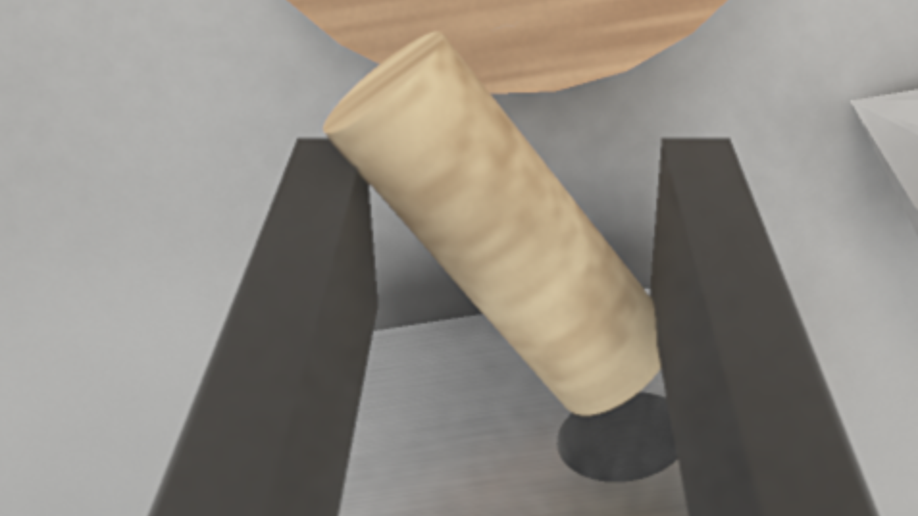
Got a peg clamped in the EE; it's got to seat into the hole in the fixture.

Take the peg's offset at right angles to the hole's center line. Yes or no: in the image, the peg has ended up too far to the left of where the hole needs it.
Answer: No
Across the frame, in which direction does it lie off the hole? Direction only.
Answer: right
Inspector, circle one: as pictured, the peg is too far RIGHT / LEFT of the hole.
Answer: Right
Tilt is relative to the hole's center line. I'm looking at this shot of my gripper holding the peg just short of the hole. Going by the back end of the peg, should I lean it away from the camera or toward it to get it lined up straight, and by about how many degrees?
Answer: Toward the camera, 3°
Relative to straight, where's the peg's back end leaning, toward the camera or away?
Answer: It's leaning away from the camera.
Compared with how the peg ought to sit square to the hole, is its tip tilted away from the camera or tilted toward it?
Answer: Toward it
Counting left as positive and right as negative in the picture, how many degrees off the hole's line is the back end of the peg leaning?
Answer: 26°
